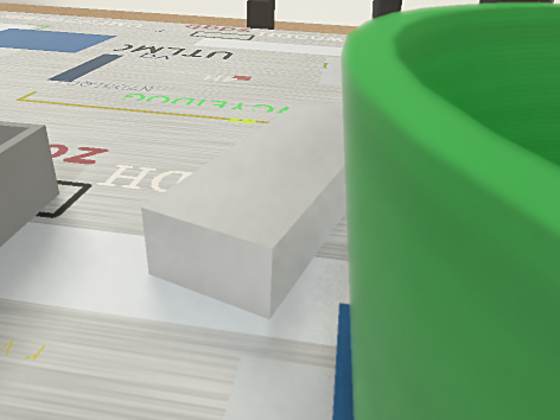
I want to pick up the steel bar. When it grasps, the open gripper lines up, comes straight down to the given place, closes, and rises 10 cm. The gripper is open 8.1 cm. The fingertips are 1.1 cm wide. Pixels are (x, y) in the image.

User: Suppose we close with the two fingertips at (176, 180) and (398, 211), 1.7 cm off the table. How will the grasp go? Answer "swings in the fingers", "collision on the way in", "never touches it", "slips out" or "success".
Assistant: swings in the fingers
